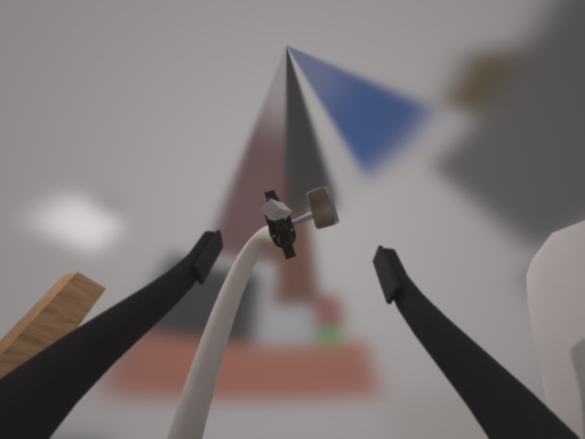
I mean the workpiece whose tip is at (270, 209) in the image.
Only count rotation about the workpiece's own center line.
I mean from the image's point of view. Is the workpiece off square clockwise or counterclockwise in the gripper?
counterclockwise

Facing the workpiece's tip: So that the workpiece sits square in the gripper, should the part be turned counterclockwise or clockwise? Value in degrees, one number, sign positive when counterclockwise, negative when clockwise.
-27.8

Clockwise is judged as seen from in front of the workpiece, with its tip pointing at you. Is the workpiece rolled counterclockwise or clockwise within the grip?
counterclockwise

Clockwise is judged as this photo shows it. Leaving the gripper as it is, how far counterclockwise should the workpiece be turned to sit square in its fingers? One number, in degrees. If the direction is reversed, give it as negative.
-27.8
